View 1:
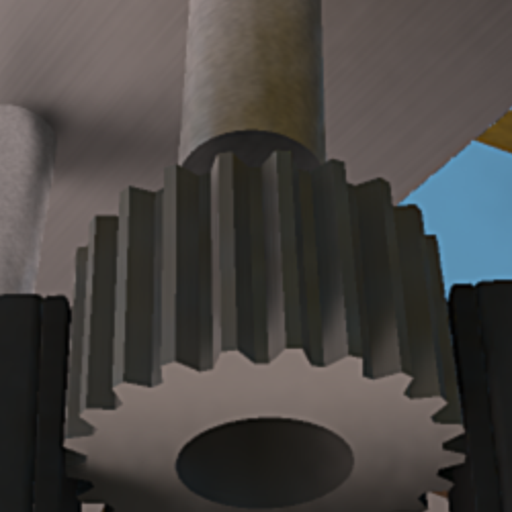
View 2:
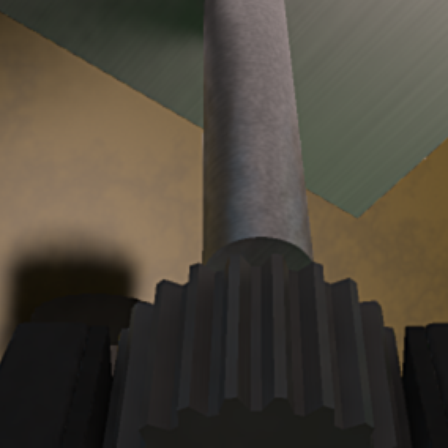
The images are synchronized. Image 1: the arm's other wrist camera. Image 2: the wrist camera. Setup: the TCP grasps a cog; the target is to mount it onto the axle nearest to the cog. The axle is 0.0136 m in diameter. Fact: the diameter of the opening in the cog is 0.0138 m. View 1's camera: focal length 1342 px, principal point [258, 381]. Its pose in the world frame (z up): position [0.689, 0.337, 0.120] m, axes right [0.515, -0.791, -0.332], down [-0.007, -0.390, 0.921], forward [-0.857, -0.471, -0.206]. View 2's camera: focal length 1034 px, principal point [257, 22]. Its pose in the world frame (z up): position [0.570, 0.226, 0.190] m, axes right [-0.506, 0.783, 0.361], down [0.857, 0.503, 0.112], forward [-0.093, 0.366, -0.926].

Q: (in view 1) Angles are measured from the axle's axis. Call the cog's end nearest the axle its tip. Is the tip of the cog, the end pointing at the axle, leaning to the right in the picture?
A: No
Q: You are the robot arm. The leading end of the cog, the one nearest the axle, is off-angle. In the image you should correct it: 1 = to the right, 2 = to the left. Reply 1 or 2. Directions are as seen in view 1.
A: 1
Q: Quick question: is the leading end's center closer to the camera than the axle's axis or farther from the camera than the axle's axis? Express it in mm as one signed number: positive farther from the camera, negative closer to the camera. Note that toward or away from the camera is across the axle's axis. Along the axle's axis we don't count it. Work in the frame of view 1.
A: -0.4
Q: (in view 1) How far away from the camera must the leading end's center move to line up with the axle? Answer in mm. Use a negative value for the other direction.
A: 0.4
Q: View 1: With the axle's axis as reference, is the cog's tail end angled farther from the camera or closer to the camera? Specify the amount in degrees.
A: farther, 4°
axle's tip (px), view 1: [252, 187]
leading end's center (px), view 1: [257, 278]
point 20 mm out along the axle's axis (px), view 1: [248, 356]
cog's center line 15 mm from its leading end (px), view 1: [263, 427]
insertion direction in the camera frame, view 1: [0.01, -0.78, 0.63]
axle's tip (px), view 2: [258, 277]
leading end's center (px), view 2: [257, 360]
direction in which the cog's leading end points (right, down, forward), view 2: [0.00, -0.48, 0.88]
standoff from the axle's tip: 11.7 mm
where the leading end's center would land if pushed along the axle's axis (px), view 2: [253, 280]
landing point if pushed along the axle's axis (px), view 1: [259, 184]
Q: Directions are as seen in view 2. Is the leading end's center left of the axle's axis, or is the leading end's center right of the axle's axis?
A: left
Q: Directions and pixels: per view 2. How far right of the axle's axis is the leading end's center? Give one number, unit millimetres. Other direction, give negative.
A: -0.6
